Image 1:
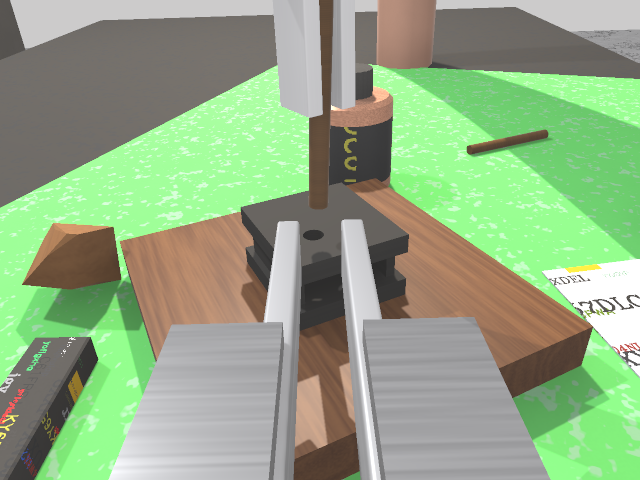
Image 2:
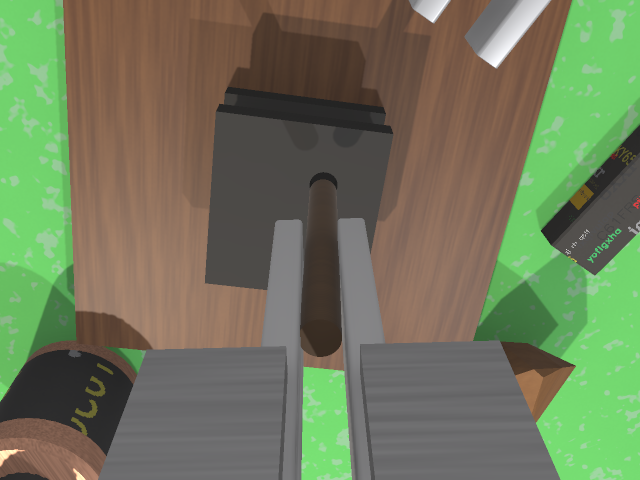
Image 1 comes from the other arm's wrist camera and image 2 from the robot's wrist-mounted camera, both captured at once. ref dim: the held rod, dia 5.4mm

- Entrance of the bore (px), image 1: (313, 234)
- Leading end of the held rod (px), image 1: (318, 204)
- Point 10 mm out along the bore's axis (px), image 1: (311, 204)
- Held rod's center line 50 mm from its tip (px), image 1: (321, 9)
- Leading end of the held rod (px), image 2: (323, 192)
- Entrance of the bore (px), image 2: (323, 185)
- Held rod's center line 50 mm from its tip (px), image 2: (320, 319)
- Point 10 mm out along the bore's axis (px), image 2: (324, 203)
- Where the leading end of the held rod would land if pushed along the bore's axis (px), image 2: (322, 172)
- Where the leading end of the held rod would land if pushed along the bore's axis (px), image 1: (319, 238)
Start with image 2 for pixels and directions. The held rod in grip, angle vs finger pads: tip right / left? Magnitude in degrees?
Right, 1 degree
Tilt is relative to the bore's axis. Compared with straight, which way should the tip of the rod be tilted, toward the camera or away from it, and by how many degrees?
Toward the camera, 3°
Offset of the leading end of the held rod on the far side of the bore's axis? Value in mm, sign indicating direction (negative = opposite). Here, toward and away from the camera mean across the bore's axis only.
-2.9
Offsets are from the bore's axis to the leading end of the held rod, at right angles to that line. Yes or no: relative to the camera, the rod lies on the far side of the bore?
No
